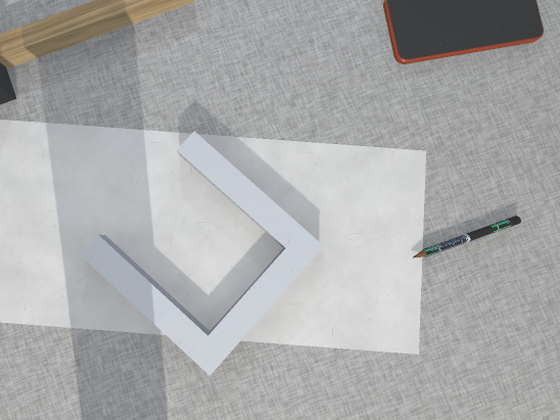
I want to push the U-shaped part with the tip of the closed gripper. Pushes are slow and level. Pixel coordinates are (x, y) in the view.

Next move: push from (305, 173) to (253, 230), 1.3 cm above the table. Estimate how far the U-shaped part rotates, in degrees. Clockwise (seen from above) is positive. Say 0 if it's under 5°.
0
